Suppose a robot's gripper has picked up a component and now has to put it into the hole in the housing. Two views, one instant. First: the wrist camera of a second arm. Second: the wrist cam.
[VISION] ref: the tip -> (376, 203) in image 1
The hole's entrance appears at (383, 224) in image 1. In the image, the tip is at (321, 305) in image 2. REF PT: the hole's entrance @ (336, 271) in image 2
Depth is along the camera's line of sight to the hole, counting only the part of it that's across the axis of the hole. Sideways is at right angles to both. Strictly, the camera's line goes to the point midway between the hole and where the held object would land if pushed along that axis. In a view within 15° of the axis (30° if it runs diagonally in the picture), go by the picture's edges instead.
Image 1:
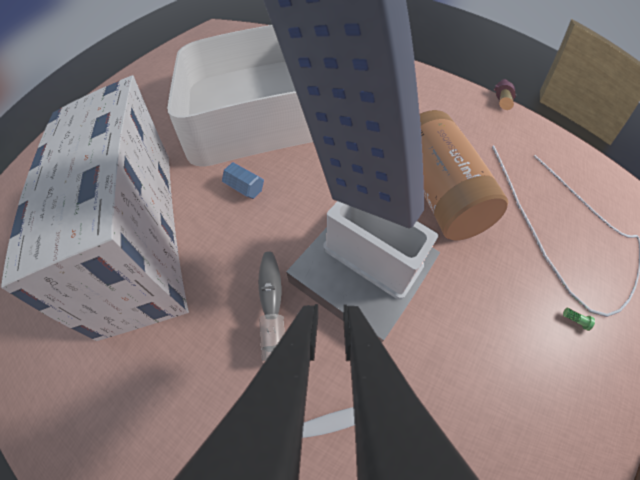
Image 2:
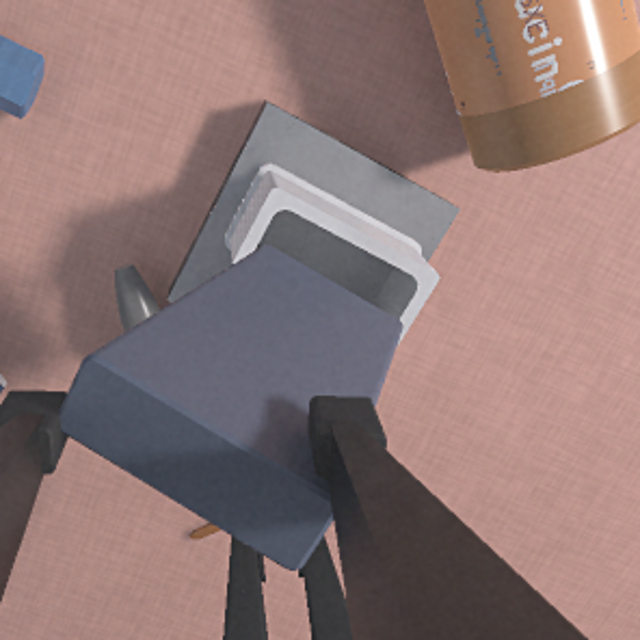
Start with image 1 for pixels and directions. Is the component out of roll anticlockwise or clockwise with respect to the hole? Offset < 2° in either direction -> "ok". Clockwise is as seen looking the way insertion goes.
ok

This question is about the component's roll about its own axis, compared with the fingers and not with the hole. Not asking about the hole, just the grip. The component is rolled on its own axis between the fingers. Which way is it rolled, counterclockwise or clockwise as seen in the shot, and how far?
Clockwise, 27°

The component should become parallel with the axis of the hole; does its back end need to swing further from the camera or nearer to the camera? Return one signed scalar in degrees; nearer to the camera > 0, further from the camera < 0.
2

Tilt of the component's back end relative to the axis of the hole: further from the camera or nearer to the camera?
further

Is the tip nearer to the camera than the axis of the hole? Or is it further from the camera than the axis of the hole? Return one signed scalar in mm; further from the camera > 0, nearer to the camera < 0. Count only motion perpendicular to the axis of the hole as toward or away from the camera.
-5.1

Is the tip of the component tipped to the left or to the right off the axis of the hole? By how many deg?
right, 16°

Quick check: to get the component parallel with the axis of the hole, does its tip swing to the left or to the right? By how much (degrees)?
left, 16°
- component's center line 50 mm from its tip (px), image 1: (358, 117)
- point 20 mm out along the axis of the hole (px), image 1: (389, 202)
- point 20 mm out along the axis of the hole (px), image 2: (344, 288)
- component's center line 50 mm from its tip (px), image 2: (288, 346)
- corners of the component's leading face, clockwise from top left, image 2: (265, 244), (402, 324), (377, 364), (243, 286)
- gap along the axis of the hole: 22.7 mm
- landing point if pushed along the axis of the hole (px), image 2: (313, 284)
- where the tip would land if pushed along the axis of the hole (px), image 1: (370, 228)

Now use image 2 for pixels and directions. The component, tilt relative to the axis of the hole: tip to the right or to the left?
right

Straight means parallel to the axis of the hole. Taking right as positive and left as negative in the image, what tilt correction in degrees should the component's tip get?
-12°
